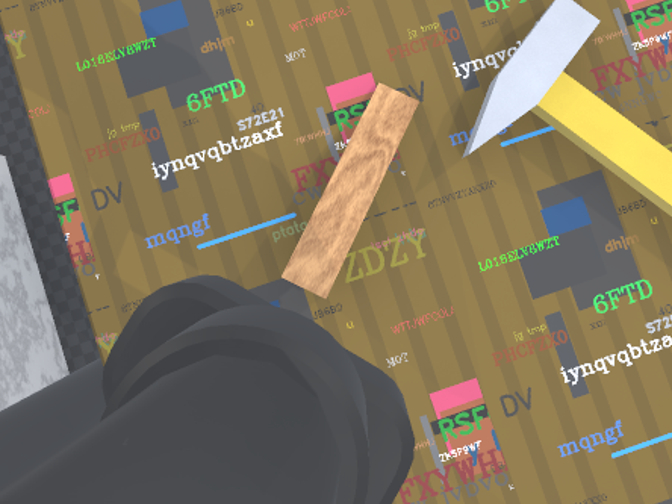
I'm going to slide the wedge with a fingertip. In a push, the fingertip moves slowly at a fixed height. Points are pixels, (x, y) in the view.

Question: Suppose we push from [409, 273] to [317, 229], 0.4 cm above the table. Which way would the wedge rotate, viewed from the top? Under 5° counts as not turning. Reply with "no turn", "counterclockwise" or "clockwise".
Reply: clockwise
